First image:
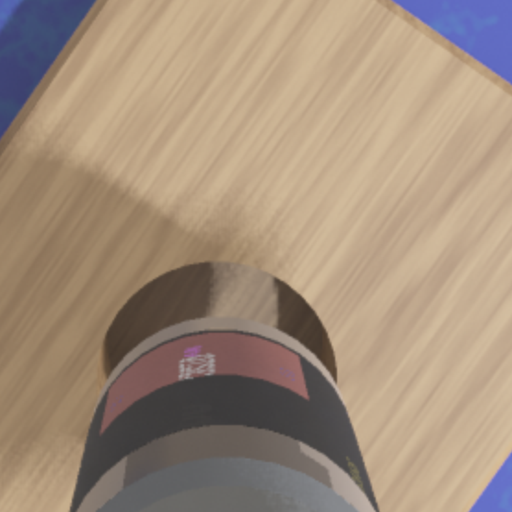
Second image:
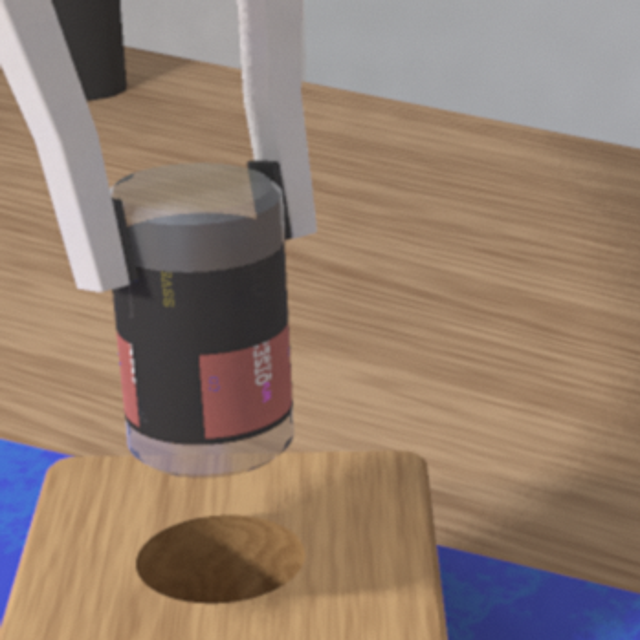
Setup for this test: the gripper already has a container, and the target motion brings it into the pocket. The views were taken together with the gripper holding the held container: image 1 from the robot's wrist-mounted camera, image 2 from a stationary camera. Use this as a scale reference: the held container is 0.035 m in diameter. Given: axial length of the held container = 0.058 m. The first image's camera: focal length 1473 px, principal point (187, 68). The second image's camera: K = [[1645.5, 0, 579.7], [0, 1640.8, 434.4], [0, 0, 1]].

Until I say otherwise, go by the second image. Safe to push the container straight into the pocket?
Yes. It's lined up and straight, so push it straight in.
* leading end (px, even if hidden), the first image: (220, 441)
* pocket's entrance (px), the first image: (216, 381)
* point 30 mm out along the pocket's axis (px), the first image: (219, 439)
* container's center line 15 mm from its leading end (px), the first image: (221, 481)
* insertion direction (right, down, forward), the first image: [0.01, -0.05, 1.00]
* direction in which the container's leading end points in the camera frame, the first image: [0.01, -0.08, 1.00]
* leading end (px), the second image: (212, 444)
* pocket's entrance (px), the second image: (221, 557)
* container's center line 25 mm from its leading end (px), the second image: (204, 338)
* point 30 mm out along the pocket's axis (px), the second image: (214, 439)
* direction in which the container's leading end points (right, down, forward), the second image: [-0.03, 0.89, 0.45]
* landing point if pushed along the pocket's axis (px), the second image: (219, 556)
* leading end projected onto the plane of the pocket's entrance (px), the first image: (217, 385)
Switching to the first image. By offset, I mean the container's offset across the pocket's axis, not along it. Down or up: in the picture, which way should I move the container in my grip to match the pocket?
up
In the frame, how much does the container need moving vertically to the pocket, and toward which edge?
1 mm, toward the top edge
